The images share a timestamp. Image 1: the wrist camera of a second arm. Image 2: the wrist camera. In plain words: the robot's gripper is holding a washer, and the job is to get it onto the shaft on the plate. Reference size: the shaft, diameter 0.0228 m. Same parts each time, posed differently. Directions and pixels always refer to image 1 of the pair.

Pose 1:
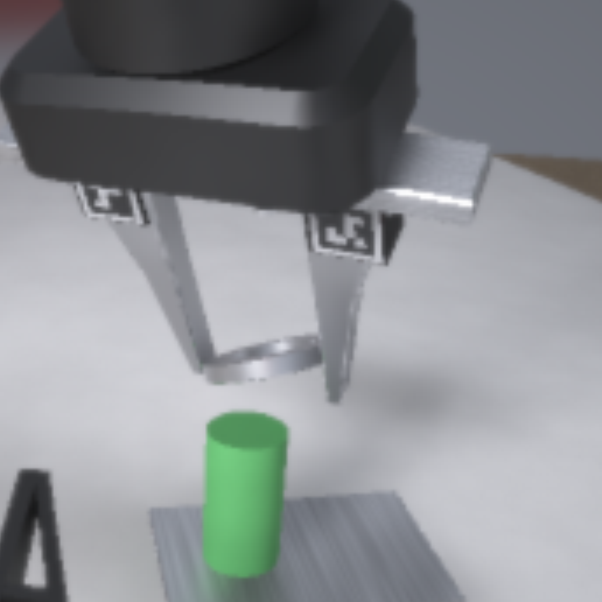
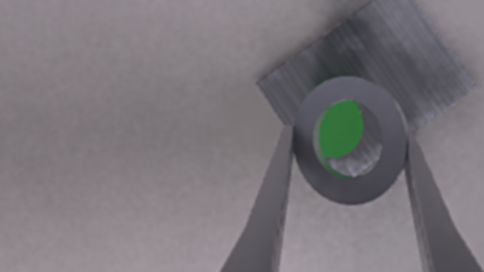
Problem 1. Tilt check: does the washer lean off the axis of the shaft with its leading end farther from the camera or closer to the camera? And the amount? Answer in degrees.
Closer, 16 degrees

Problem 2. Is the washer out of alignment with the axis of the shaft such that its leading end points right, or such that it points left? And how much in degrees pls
Right, 15 degrees

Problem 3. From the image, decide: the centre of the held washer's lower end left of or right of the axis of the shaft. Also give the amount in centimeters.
Right, 0.65 cm

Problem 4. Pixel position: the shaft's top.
(247, 429)

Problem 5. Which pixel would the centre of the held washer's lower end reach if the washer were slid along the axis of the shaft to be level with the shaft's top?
(270, 433)

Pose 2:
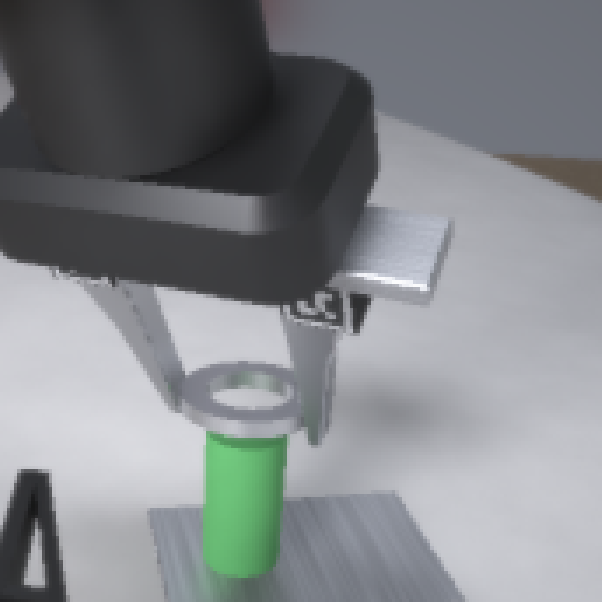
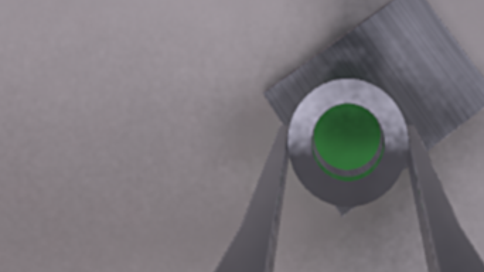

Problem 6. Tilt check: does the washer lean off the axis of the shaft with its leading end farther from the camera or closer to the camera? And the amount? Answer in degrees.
0 degrees

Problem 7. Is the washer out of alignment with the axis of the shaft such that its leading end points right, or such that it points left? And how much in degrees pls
0 degrees

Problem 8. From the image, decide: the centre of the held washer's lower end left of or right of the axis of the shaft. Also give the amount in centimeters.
0.00 cm

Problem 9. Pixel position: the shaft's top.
(247, 429)

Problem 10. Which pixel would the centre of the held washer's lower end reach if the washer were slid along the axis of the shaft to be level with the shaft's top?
(247, 429)

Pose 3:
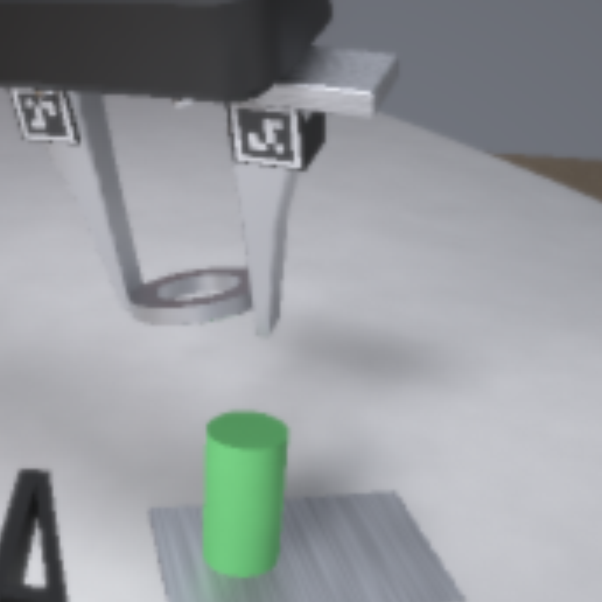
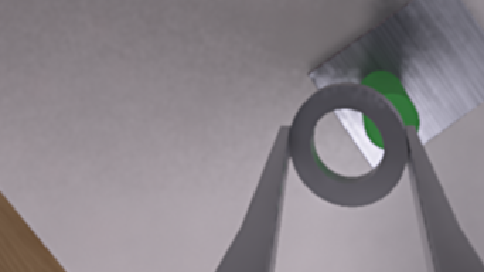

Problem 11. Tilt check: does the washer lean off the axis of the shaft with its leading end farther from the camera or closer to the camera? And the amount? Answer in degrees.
Closer, 4 degrees

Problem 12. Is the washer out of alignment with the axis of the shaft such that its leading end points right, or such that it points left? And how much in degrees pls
Right, 10 degrees

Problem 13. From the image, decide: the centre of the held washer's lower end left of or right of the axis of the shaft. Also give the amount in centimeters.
Left, 1.44 cm

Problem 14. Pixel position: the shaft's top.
(247, 429)

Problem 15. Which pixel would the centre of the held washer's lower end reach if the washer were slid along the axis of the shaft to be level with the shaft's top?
(196, 408)

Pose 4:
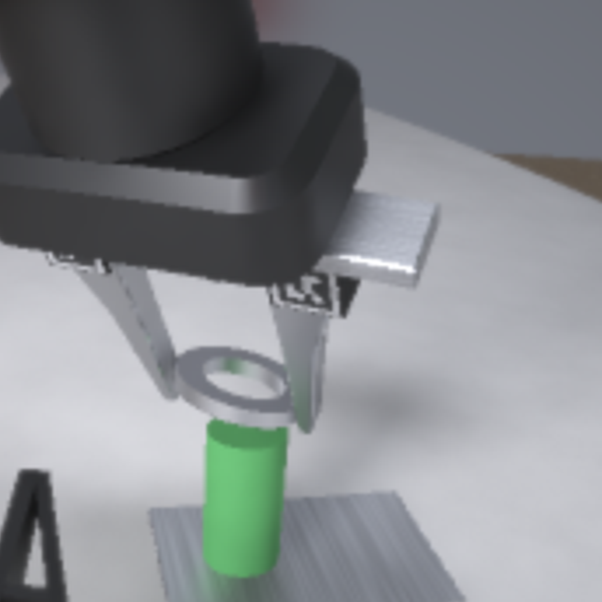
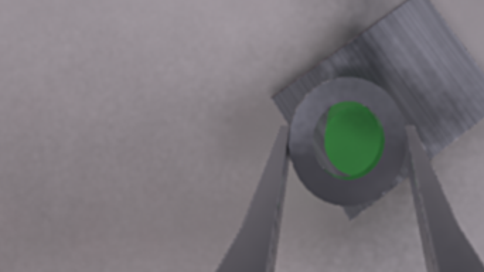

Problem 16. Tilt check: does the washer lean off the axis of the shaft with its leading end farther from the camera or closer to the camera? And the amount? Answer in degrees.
Farther, 1 degree

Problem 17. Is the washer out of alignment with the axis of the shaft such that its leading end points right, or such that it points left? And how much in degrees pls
Left, 11 degrees

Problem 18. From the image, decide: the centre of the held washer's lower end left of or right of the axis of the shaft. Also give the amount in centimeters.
Left, 0.27 cm

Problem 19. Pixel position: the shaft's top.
(247, 429)

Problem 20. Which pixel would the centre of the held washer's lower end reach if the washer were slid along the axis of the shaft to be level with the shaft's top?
(238, 422)

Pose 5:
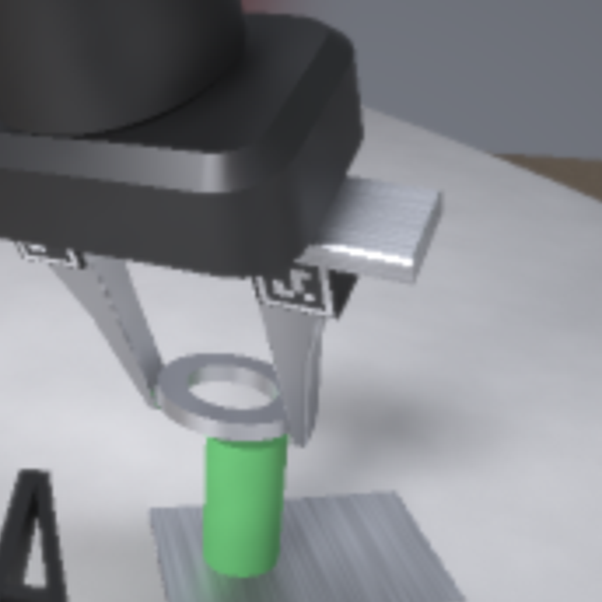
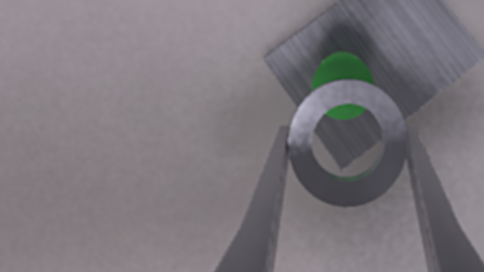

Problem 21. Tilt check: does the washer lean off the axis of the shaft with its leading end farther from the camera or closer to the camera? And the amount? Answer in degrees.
Farther, 2 degrees

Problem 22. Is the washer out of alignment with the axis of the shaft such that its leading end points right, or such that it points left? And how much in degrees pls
Left, 5 degrees

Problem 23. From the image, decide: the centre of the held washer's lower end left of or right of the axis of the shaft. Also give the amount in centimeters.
Left, 0.51 cm

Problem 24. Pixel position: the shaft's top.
(247, 429)

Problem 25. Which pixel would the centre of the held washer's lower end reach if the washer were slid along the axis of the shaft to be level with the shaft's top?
(227, 453)
